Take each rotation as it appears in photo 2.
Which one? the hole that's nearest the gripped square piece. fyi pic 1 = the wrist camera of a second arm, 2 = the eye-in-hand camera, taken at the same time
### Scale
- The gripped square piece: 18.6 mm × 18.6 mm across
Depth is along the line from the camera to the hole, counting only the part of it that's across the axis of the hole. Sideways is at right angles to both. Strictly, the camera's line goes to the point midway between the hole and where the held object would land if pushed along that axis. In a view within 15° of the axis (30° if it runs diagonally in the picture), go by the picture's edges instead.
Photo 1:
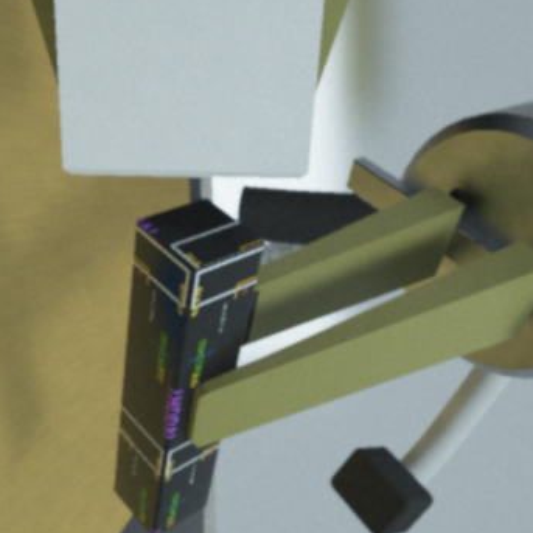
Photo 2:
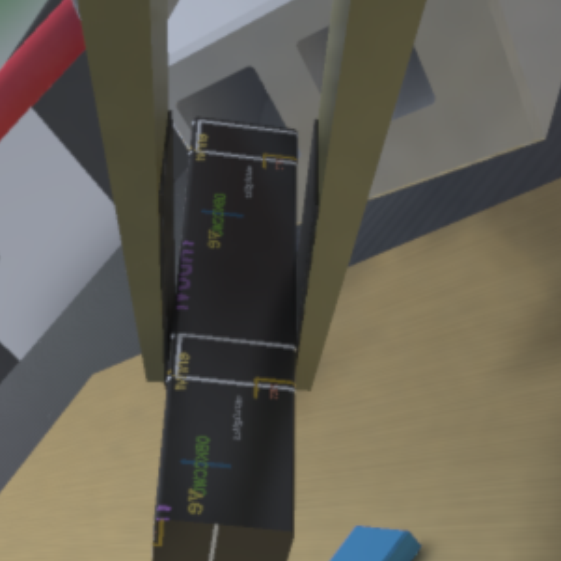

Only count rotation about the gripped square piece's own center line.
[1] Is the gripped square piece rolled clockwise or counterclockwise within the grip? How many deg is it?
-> clockwise, 3.7°

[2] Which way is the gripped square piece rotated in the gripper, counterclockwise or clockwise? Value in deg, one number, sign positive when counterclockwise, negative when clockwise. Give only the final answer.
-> -3.7
